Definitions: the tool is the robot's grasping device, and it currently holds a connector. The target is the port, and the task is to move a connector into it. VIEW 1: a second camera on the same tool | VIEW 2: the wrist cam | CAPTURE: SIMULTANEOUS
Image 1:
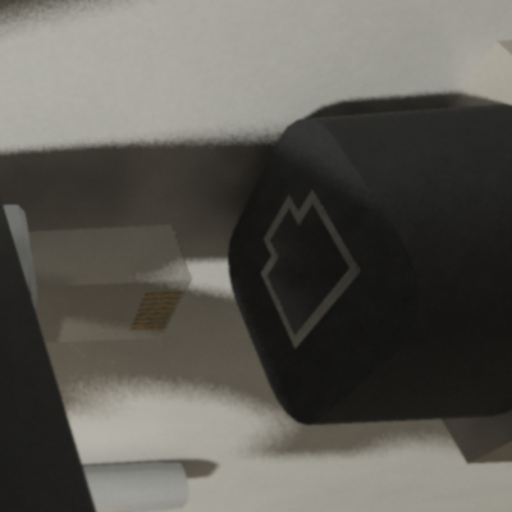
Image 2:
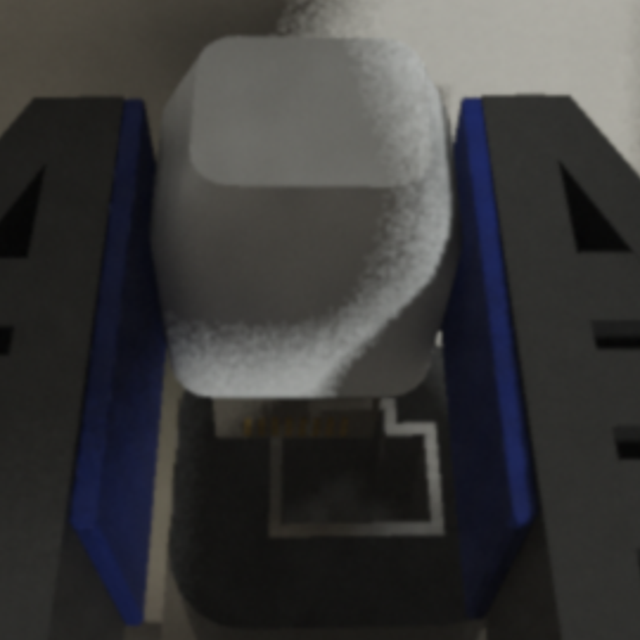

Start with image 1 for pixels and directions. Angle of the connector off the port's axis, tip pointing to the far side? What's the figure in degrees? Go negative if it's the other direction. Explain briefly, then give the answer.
If it were straight, the connector would be seen about 72° from end-on
It's seen about 71° from end-on
Its rear end leans 72 - 71 = 1° to the near side, so its tip points to the far side
Final answer: 1
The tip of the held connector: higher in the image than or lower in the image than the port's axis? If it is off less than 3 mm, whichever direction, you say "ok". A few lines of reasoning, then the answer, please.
Tip at (168, 283), port at (303, 272)
Gap along the axis ≈ 10.9 mm
Pushed straight in, it lands at (275, 276)
Its miss has a component of 2.5 px toward the bottom of the picture
Scale that way ≈ 10.21 px/mm
Offset = 2.5 / 10.21 = 0.2 mm
Final answer: ok
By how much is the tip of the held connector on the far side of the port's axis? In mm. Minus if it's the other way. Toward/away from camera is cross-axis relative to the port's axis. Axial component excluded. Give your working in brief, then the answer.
Image 1: tip at (168, 283), port at (303, 272)
Image 2: tip at (295, 394), port at (354, 478)
Let g be the gap along the axis, d the offset away from image 1's camera, and s the offset downward in image 1
s ≈ 0.2 mm
In image 1 it looks 12.2 mm out along the axis: 0.88 g + 0.48 d = 12.2
In image 2 it looks -5.1 mm across the axis (right is positive): -0.92 d - 0.4 s = -5.1
Solving: g = 10.9 mm, d = 5.5 mm
Final answer: 5.5
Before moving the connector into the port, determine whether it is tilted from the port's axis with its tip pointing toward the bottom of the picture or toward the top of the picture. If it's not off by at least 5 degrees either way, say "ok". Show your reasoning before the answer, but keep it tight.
Tip at (168, 283)
10 mm back along its center line: (73, 287)
If it were straight, that would be at (72, 289)
The difference has a component of 1.5 px toward the top of the picture
At about 9.57 px/mm, that's 1.5 / 9.57 = 0.2 mm
Its rear end leans asin(0.2 / 10) = 1° that way, so its tip points toward the bottom of the picture
Final answer: ok
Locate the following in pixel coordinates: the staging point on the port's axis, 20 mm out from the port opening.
(91, 285)
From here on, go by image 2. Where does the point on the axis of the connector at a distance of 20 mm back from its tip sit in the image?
(302, 266)
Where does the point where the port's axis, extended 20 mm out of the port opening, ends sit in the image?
(364, 378)
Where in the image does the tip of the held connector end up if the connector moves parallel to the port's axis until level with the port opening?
(296, 446)
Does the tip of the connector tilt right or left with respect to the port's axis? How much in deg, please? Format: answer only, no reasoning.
2 degrees left
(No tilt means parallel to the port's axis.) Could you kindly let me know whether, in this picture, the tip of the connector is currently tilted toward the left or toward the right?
The tip is tilted toward the left.
